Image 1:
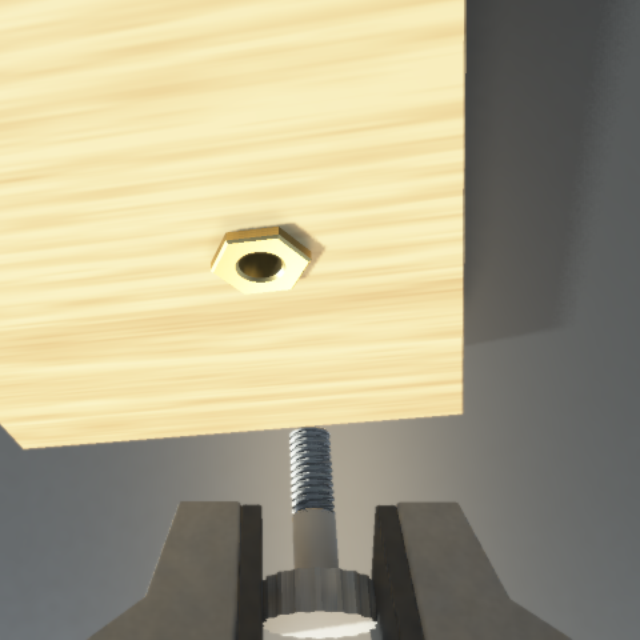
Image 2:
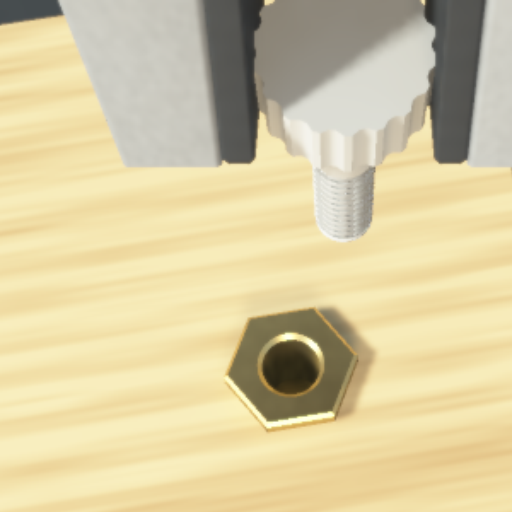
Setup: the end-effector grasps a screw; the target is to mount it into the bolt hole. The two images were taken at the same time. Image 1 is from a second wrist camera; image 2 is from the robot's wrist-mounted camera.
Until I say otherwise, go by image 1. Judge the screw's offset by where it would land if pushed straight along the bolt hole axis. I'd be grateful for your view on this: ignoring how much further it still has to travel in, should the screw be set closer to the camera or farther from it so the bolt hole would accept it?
farther
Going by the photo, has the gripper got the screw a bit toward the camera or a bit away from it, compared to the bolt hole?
A bit toward the camera, 2 mm.
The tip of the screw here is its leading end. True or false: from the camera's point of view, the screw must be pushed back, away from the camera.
True
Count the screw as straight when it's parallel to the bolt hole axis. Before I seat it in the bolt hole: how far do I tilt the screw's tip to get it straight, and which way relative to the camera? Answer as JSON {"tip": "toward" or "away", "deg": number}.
{"tip": "away", "deg": 2.1}
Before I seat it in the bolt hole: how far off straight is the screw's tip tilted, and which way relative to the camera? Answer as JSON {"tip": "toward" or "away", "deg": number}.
{"tip": "toward", "deg": 2.1}
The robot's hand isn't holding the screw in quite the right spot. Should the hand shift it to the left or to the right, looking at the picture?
It should shift it to the left.
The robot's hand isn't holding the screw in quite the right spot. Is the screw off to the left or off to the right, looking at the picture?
It's off to the right.
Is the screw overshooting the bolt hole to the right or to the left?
right
